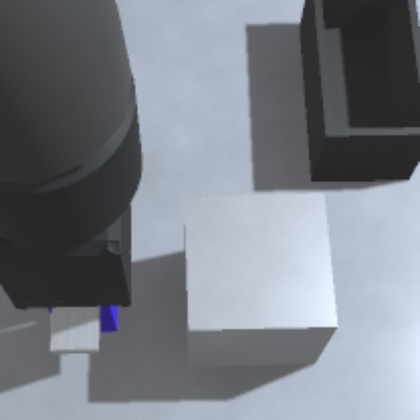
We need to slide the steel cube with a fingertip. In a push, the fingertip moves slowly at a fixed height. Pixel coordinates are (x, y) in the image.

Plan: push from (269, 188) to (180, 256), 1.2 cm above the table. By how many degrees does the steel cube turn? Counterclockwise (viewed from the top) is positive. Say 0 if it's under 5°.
22
